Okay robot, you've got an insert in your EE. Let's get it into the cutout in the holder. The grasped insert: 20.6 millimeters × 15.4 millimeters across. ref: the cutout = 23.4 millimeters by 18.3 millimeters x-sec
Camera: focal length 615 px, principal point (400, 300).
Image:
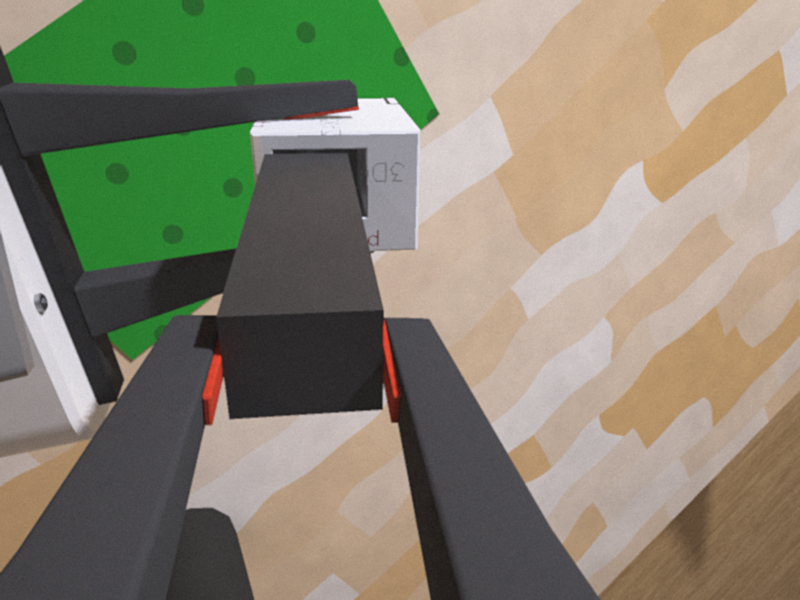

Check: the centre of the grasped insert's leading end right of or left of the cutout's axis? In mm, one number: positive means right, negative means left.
-3
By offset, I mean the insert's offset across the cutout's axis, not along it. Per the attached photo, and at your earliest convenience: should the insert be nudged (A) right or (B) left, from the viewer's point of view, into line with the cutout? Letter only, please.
A
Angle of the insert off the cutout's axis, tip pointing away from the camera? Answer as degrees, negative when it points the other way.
0
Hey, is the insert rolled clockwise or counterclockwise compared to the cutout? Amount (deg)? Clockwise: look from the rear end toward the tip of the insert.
0 degrees
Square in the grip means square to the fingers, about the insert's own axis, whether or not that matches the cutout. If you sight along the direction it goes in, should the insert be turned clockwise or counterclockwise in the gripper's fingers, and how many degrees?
Clockwise, 4 degrees
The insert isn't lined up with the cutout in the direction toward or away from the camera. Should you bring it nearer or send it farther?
Farther
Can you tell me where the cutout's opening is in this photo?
(321, 185)
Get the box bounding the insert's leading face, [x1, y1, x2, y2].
[264, 153, 348, 213]
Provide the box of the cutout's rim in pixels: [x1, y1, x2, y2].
[272, 148, 366, 220]
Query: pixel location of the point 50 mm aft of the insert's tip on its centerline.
(306, 256)
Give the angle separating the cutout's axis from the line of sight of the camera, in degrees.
15 degrees
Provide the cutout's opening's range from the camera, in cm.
16.4 cm
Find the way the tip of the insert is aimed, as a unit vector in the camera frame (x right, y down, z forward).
[-0.13, -0.44, 0.89]
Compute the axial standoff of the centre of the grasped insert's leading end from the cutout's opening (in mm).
1 mm
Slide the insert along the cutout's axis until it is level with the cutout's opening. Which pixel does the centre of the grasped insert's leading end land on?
(307, 182)
